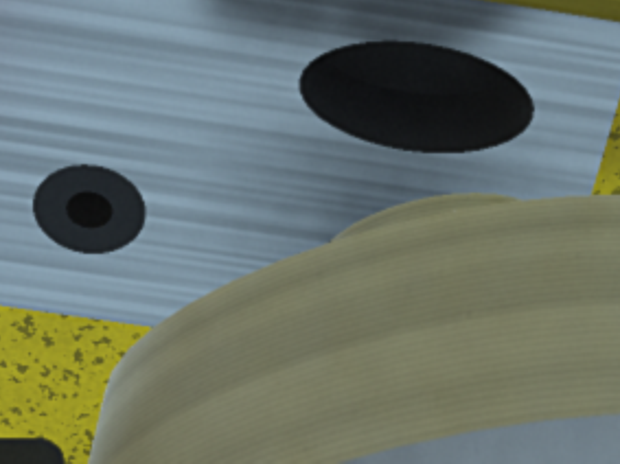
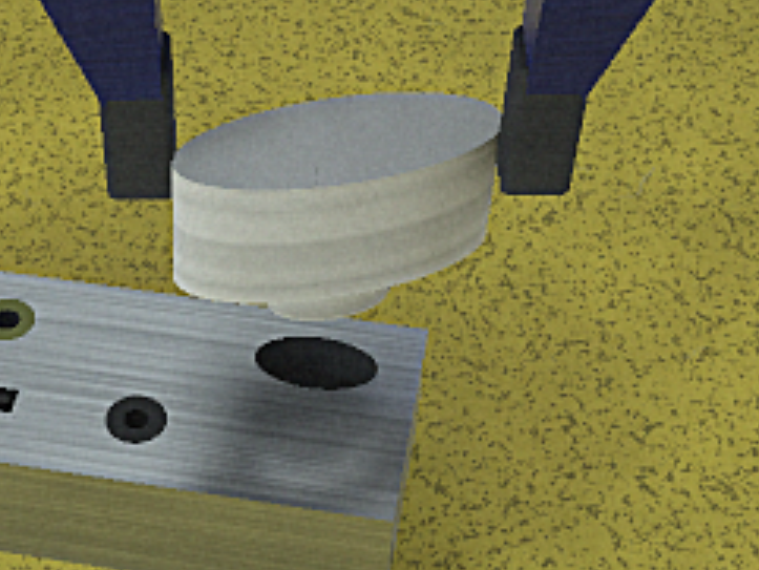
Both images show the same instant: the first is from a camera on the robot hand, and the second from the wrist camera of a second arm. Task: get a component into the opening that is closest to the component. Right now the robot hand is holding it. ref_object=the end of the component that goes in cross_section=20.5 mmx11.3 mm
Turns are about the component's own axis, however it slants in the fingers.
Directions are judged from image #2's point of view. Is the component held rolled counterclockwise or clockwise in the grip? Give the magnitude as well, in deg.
16° counterclockwise
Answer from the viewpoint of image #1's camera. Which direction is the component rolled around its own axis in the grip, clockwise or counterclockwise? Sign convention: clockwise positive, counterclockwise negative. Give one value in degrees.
-16
